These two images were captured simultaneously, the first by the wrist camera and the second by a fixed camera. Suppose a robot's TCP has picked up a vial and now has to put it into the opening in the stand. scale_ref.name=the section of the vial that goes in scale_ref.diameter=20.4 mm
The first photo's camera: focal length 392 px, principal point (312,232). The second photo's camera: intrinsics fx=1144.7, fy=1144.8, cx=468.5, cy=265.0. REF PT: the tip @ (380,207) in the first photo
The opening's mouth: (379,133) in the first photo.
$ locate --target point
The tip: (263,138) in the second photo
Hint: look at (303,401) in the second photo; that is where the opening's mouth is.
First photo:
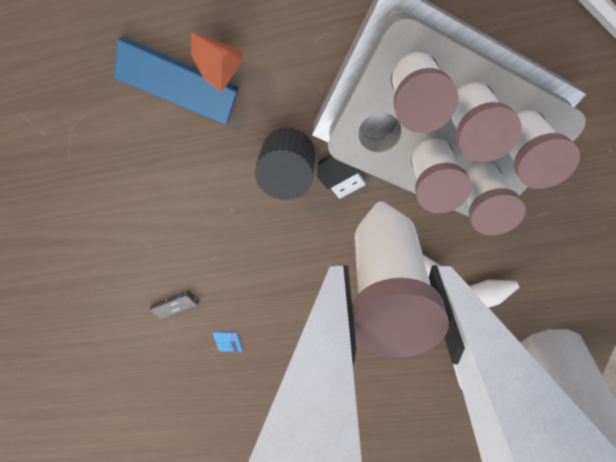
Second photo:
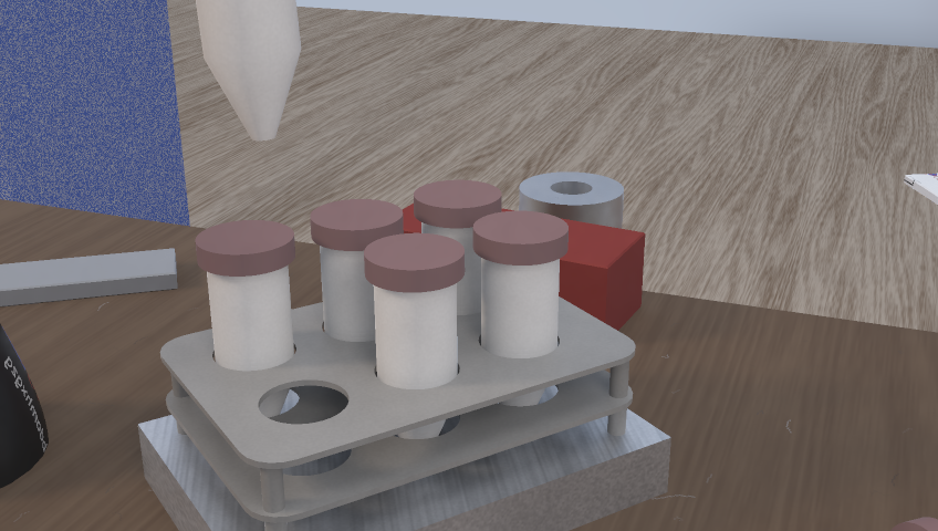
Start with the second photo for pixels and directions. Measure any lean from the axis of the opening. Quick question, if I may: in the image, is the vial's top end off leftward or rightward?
It is off 3° leftward.
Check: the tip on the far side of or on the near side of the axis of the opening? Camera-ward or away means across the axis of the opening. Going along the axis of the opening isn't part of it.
near side
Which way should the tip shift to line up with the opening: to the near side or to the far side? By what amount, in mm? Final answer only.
2 mm to the far side
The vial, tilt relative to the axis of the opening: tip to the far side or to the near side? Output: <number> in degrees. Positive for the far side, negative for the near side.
-3
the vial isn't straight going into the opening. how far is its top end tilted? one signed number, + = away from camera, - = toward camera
+3°
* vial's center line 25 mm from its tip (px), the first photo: (387,248)
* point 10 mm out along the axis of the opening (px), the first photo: (381,142)
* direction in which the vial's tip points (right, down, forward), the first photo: [0.06, -0.59, 0.81]
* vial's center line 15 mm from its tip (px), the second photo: (254,68)
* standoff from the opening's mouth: 66 mm
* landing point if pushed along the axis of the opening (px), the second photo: (283,406)
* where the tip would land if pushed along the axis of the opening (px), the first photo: (371,128)
